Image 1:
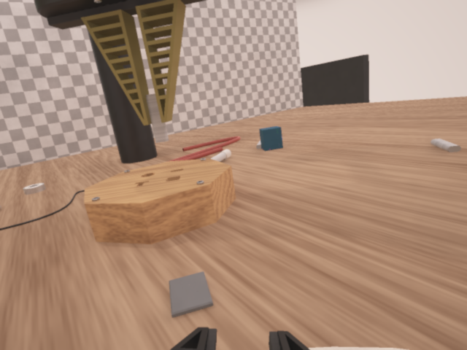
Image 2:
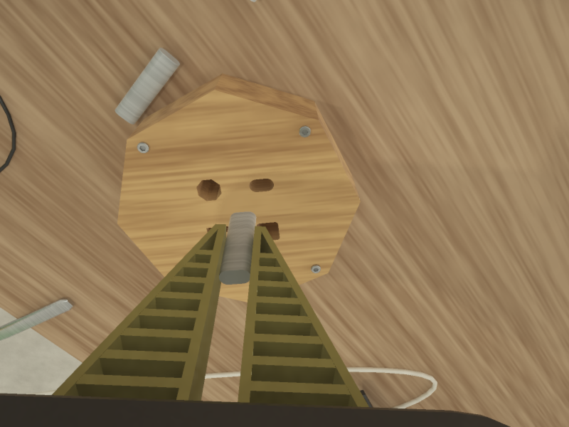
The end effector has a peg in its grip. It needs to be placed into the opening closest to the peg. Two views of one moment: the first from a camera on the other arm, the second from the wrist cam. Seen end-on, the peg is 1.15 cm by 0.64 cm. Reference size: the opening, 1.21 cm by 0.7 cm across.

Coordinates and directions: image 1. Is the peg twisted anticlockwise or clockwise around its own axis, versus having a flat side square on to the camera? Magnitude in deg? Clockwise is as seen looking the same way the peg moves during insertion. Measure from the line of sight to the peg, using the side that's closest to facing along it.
Can't tell exactly from this view: somewhere between 35 degrees clockwise and 0 degrees. A closer look or another angle would help.
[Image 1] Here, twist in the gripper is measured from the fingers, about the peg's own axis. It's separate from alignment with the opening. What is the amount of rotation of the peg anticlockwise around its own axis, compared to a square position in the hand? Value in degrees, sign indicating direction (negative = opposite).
9
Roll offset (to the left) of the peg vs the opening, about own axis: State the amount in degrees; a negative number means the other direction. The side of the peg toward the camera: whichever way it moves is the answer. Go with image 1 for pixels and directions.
1
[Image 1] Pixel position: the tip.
(162, 141)
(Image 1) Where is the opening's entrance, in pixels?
(176, 170)
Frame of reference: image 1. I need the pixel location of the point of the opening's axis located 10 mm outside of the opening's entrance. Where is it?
(174, 159)
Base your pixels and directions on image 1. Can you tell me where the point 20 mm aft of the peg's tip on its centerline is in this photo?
(157, 118)
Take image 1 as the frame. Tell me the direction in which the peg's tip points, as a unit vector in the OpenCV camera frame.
[0.14, 0.95, 0.28]
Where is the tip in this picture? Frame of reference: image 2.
(243, 218)
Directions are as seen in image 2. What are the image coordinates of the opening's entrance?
(261, 185)
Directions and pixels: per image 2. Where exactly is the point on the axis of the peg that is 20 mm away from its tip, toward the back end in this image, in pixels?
(239, 244)
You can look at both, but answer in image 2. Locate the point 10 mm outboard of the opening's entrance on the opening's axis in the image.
(260, 195)
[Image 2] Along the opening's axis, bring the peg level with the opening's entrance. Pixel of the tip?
(247, 188)
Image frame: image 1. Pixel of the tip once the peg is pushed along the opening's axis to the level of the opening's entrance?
(168, 171)
